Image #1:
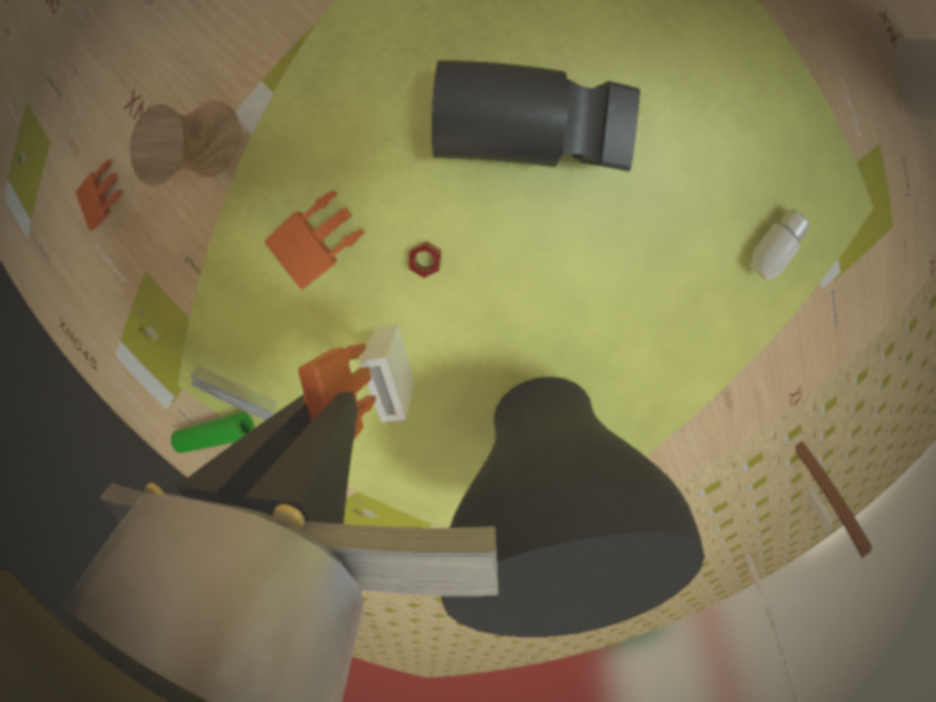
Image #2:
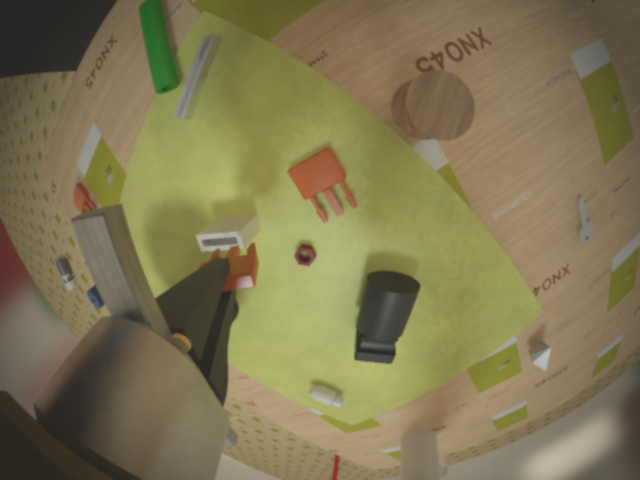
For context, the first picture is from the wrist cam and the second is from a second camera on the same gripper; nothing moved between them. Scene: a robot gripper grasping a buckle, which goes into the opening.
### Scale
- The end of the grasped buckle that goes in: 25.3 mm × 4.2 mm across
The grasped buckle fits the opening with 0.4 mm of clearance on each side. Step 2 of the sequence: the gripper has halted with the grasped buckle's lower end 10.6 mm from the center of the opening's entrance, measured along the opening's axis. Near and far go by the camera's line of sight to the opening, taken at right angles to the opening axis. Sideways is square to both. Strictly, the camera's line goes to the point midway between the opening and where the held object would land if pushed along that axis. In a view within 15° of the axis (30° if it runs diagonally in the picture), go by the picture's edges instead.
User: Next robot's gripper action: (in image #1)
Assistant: Swing the buckle's back end 11° to the right and 12° further from the camera, pivoting on its tip. Move the buckle 9.1 mm to the right and 14.2 mm further from the camera. Then guide it straight in.
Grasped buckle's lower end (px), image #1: [366, 372]
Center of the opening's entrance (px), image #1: [383, 391]
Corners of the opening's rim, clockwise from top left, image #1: [368, 366], [380, 365], [396, 414], [386, 415]
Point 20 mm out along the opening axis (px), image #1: [372, 423]
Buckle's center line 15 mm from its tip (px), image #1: [350, 386]
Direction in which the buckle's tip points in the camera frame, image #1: [0.11, -0.28, 0.95]
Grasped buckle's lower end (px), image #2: [235, 249]
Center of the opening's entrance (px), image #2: [219, 241]
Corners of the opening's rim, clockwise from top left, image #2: [201, 239], [236, 236], [238, 244], [203, 246]
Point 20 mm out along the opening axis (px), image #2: [202, 257]
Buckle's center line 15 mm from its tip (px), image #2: [230, 260]
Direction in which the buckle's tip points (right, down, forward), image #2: [-0.14, -0.38, 0.92]
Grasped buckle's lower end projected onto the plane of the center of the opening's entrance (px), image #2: [243, 240]
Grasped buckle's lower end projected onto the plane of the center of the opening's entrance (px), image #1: [372, 358]
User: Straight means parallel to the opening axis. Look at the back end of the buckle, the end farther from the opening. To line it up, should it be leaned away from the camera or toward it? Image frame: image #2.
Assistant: Away
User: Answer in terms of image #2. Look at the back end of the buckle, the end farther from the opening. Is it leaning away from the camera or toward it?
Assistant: Toward it
